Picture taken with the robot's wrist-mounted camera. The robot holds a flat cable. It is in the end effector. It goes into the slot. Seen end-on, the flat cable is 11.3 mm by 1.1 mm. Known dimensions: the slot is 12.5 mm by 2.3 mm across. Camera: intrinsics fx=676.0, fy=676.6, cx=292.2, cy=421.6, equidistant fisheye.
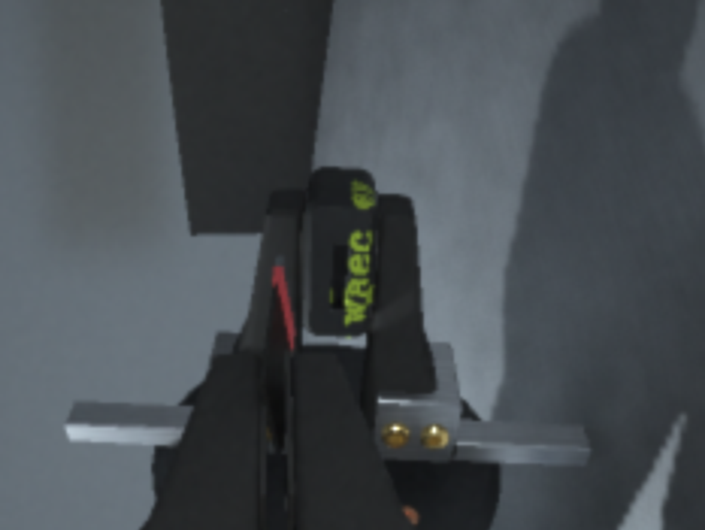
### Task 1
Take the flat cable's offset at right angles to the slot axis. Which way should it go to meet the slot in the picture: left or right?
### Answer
Right

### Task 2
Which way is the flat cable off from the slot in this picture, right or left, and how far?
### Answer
Left, 8.7 mm

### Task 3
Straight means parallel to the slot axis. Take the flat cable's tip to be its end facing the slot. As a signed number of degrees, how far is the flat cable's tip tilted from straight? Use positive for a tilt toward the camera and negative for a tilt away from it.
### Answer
-3°

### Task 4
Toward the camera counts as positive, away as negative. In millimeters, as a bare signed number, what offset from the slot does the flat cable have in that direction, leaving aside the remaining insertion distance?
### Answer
2.3

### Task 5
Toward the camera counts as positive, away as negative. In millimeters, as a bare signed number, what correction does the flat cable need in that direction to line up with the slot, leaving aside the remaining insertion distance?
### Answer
-2.3

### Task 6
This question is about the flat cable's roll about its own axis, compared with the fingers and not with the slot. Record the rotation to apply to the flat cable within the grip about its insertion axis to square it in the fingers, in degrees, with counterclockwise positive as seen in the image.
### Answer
-10°

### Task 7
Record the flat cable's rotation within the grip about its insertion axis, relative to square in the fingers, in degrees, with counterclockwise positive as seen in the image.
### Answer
+10°

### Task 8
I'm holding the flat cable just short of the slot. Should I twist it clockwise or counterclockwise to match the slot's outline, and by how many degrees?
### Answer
Clockwise, 10 degrees.

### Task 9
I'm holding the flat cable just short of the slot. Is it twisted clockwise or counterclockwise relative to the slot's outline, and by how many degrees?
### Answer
Counterclockwise, 10 degrees.
